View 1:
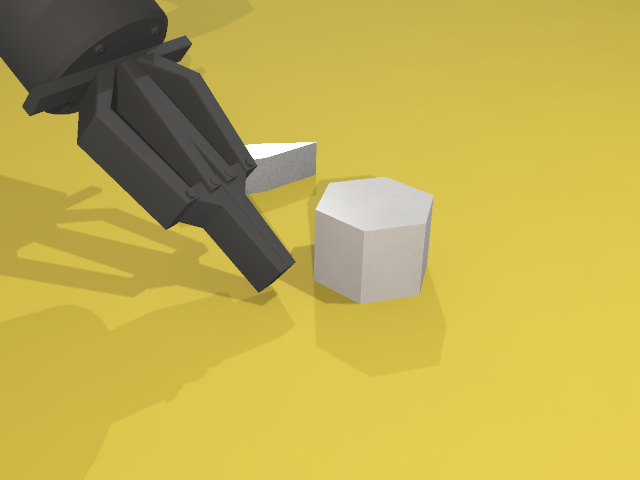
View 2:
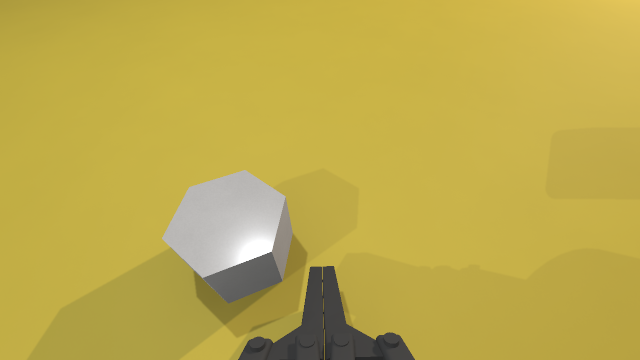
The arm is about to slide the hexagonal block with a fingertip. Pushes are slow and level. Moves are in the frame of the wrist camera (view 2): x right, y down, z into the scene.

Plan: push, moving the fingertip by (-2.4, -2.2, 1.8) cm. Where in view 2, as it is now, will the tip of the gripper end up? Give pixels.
(277, 231)

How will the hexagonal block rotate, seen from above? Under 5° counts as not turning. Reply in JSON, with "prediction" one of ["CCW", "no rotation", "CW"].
{"prediction": "CCW"}
